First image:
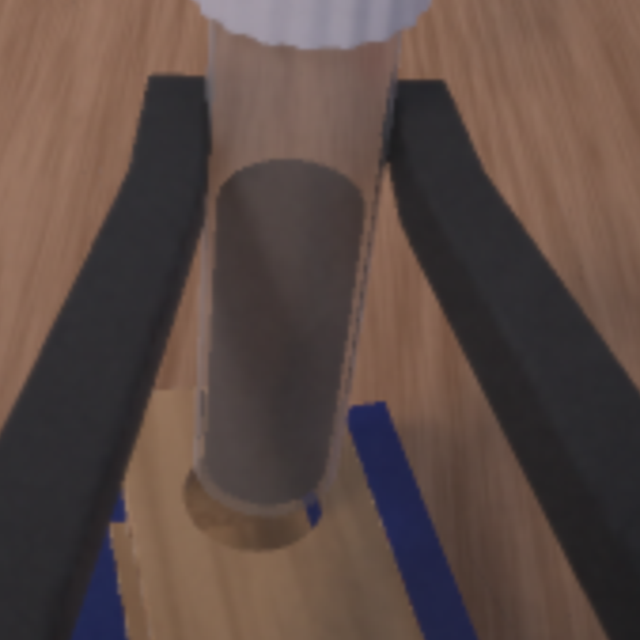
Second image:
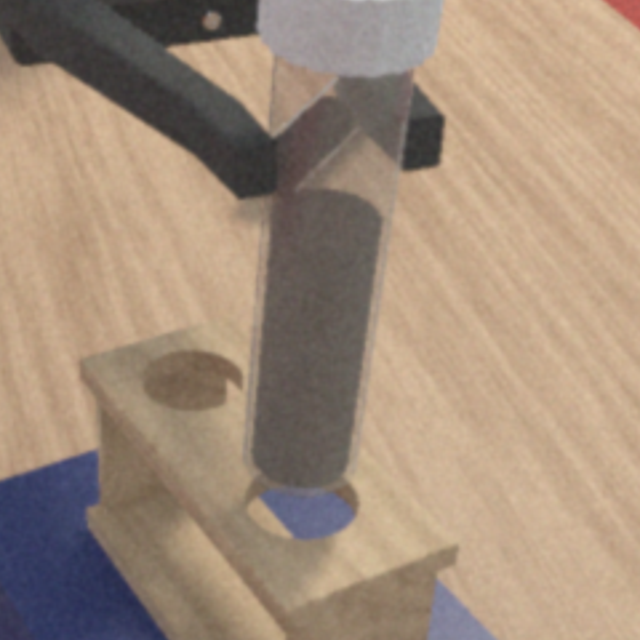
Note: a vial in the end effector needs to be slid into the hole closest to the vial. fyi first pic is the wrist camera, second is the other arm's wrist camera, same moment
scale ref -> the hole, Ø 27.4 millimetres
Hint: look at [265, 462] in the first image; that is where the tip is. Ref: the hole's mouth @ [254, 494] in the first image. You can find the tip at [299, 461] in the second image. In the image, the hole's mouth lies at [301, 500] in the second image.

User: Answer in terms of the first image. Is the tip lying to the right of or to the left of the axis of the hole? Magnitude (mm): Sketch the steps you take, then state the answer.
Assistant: Tip at [265, 462], hole at [254, 494]
Gap along the axis ≈ 12.1 mm
Pushed straight in, it lands at [260, 496]
Its miss has a component of 6.0 px to the right
Scale that way ≈ 5.19 px/mm
Offset = 6.0 / 5.19 = 1.2 mm
Final answer: 1.2 mm right
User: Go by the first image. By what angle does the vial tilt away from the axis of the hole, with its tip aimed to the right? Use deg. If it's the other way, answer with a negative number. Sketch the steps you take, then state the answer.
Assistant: Tip at [265, 462]
50 mm back along its center line: [284, 280]
If it were straight, that would be at [291, 289]
The difference has a component of 8.2 px to the left
At about 6.28 px/mm, that's 8.2 / 6.28 = 1.3 mm
Its rear end leans asin(1.3 / 50) = 1° that way, so its tip points to the right
Final answer: 1
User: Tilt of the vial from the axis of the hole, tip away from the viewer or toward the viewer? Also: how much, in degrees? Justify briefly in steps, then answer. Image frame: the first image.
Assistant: If it were straight, the vial would be seen about 35° from end-on
It's seen about 37° from end-on
Its rear end leans 37 - 35 = 2° away from the viewer, so its tip points toward the viewer
Final answer: 2 degrees toward
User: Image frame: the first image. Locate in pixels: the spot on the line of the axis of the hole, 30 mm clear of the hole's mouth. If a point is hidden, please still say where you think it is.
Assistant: [267, 405]
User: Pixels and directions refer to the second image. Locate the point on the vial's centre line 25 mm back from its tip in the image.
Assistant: [308, 376]
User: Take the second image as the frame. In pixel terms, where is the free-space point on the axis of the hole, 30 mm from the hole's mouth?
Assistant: [308, 399]
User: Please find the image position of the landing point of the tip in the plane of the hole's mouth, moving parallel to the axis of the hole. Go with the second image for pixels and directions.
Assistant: [296, 500]
